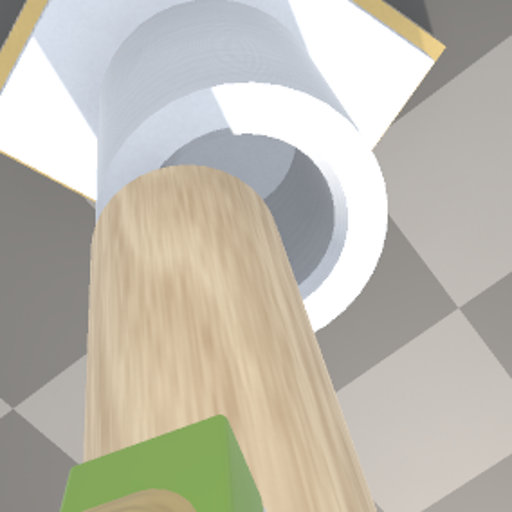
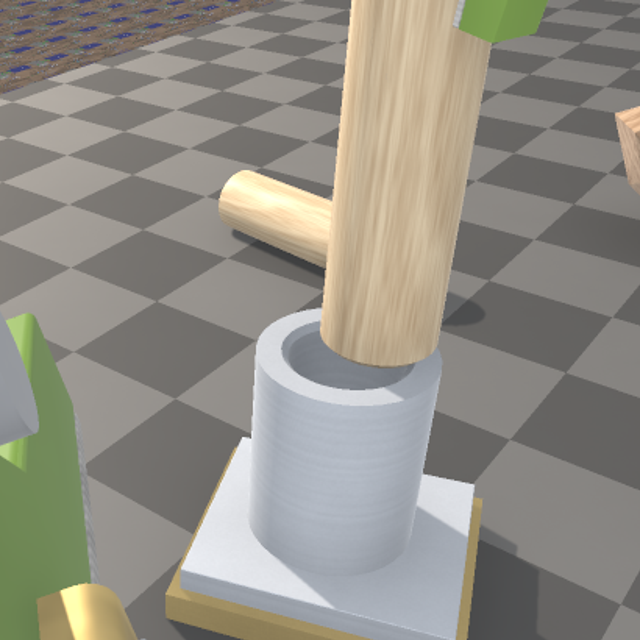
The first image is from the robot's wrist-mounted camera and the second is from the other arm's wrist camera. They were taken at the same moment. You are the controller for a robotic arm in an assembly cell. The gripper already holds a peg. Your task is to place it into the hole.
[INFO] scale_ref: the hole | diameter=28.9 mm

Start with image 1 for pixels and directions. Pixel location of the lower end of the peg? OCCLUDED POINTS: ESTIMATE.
(185, 248)
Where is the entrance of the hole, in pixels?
(244, 228)
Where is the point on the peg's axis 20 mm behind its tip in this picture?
(195, 312)
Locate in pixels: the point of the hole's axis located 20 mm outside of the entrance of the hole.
(261, 289)
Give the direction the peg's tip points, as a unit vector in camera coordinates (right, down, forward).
[-0.14, -0.52, 0.84]
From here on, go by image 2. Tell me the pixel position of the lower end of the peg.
(377, 341)
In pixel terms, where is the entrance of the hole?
(347, 352)
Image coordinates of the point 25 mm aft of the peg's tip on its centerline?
(389, 251)
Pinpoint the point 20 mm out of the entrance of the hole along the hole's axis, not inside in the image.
(355, 281)
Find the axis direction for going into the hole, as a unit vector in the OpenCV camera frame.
[0.03, 0.83, 0.56]
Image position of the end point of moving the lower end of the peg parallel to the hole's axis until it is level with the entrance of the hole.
(377, 341)
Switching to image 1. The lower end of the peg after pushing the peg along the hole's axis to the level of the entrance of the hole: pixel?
(185, 248)
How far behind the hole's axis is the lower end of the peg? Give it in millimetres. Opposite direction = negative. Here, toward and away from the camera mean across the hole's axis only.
1.2
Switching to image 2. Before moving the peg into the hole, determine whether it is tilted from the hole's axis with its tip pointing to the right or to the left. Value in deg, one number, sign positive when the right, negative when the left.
0.0
